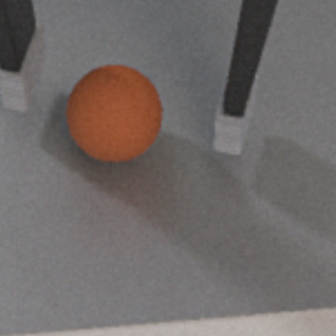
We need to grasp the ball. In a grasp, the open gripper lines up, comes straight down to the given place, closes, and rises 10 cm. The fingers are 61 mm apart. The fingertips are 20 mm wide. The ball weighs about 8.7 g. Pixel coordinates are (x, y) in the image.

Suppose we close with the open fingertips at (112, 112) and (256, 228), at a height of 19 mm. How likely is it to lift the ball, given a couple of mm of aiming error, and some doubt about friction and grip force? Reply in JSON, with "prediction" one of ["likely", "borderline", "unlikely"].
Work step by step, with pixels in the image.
Way in: a finger hits the ball at (109, 83).
Answer: {"prediction": "unlikely"}
